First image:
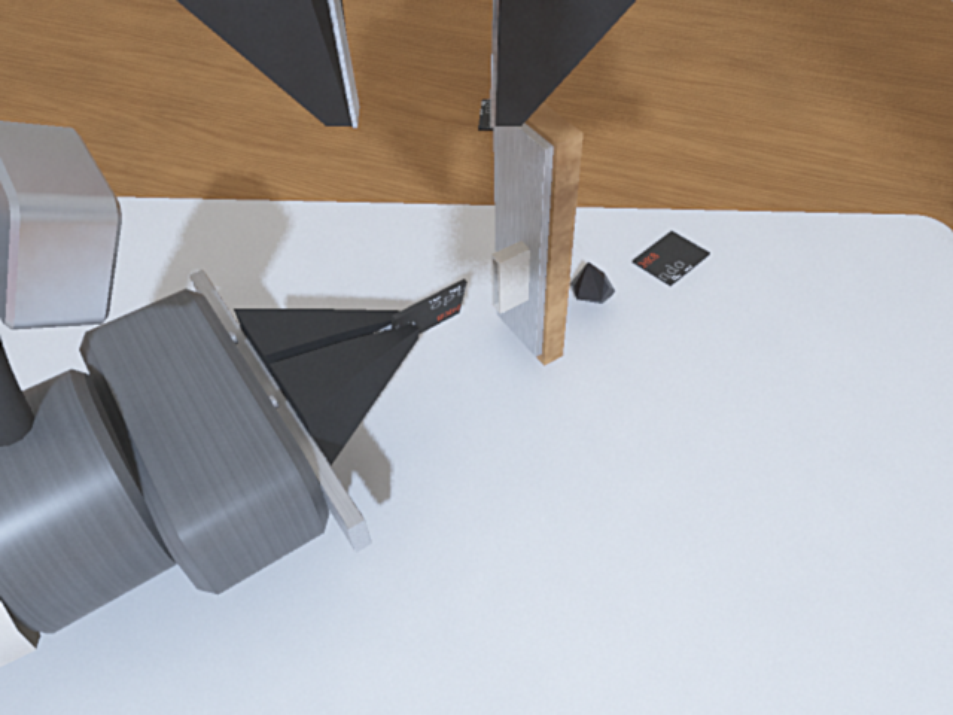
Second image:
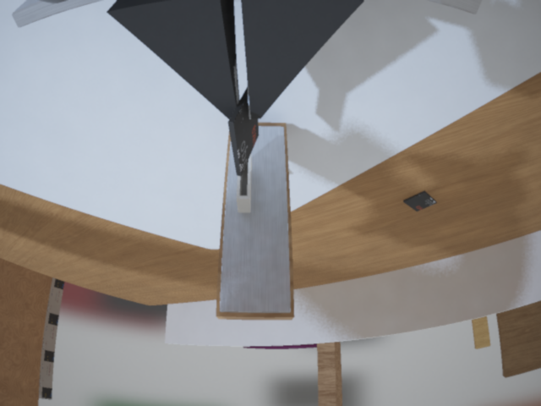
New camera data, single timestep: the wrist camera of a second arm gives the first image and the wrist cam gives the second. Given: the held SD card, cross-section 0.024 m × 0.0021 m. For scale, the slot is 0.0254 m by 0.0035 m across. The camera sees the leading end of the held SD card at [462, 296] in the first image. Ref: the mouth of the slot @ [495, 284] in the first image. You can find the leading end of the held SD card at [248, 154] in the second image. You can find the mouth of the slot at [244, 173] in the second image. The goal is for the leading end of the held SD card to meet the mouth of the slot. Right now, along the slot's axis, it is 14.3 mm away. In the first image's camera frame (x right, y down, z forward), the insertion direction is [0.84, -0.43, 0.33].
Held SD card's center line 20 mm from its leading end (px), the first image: [418, 318]
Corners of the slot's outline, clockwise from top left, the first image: [493, 258], [498, 263], [498, 309], [493, 304]
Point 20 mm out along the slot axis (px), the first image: [452, 305]
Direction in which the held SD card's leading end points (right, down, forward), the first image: [0.82, -0.46, 0.35]
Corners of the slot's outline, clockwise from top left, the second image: [241, 152], [248, 152], [247, 196], [239, 195]
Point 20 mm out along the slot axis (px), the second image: [242, 146]
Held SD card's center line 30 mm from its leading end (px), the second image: [243, 103]
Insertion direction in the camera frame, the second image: [-0.03, 0.47, 0.88]
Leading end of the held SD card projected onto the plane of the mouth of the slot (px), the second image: [248, 173]
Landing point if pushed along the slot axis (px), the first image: [492, 281]
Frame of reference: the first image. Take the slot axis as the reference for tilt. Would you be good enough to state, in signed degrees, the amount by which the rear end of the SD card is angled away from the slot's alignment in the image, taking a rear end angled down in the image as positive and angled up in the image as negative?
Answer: +2.0°
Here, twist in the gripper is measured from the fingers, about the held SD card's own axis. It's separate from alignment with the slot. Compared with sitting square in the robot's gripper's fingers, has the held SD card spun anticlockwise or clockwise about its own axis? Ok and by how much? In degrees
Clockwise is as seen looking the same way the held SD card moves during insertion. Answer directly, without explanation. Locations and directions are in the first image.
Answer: Clockwise, 17.1°
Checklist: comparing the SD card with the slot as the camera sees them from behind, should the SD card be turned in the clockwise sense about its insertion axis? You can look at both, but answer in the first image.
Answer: No
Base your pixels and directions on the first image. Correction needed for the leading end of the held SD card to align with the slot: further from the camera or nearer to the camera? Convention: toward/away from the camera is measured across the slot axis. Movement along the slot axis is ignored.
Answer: Nearer
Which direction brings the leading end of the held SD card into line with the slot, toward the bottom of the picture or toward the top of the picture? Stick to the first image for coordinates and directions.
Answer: Down
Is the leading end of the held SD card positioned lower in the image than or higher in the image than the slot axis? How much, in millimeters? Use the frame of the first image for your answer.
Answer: Higher, 1.7 mm
